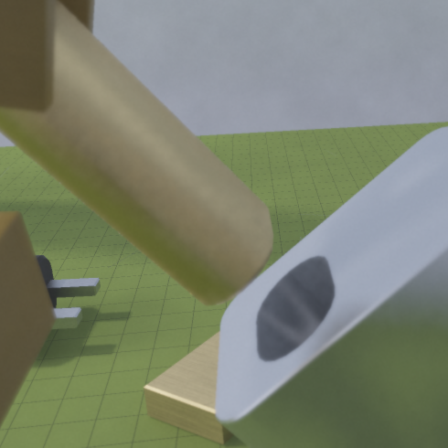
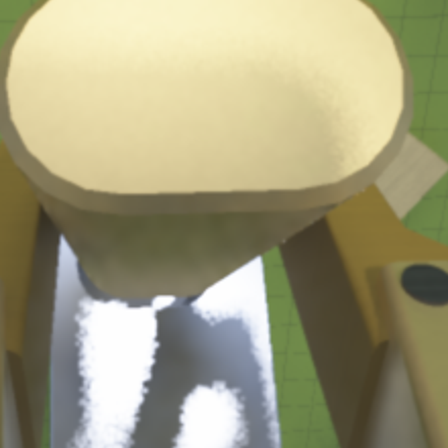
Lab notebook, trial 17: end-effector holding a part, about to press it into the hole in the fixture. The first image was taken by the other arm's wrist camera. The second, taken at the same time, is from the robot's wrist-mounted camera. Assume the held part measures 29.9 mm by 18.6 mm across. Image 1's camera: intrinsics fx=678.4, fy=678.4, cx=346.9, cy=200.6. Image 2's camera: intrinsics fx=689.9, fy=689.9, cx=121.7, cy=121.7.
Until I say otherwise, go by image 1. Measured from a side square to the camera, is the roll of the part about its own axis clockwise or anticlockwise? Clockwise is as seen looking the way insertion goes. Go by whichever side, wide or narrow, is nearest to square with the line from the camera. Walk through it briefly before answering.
Across its tip, its midline runs from [209, 280] to [270, 229]
Square to the camera, that would run from [210, 286] to [267, 225]
So it's rolled about 18° clockwise
Answer: clockwise

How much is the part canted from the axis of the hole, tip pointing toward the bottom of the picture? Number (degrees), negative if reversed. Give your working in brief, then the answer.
Tip at [239, 255]
30 mm back along its center line: [123, 148]
If it were straight, that would be at [125, 145]
The difference has a component of 3.3 px toward the bottom of the picture
At about 5.66 px/mm, that's 3.3 / 5.66 = 0.6 mm
Its back end leans asin(0.6 / 30) = 1° that way, so its tip points toward the top of the picture
Answer: -1

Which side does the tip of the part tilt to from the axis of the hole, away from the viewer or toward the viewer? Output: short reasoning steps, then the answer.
If it were straight, the part would be seen about 73° from end-on
It's seen about 69° from end-on
Its back end leans 73 - 69 = 4° toward the viewer, so its tip points away from the viewer
Answer: away

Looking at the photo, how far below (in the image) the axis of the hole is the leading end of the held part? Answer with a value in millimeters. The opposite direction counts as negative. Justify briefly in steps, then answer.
Tip at [239, 255], hole at [293, 304]
Gap along the axis ≈ 15.6 mm
Pushed straight in, it lands at [292, 305]
Its miss has a component of 1.6 px toward the bottom of the picture
Scale that way ≈ 4.96 px/mm
Offset = 1.6 / 4.96 = 0.3 mm
Answer: 0.3
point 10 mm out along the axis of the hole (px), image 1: [260, 272]
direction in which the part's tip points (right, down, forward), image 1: [0.62, 0.66, 0.42]
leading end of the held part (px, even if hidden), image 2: [155, 251]
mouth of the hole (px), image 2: [147, 261]
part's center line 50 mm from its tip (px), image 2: [168, 205]
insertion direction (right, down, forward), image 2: [-0.07, 0.31, 0.95]
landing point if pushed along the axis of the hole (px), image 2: [147, 260]
